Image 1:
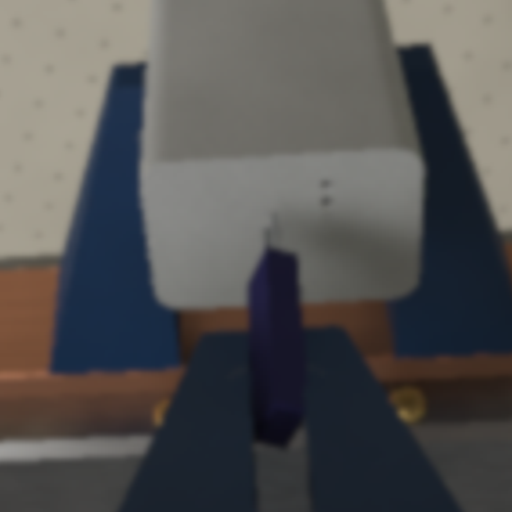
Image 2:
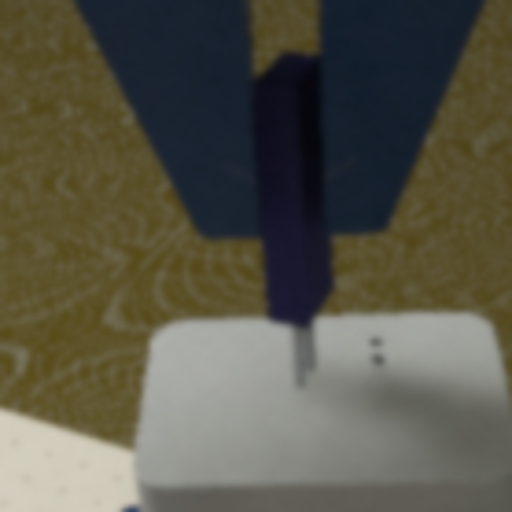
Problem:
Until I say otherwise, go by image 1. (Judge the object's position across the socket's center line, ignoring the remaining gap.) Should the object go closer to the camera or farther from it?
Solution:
Closer
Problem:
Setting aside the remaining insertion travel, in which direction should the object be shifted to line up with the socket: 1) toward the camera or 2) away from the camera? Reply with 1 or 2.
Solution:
1
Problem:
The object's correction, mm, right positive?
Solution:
7 mm
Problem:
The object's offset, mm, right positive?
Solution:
-7 mm
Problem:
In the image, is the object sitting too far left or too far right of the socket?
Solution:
Left
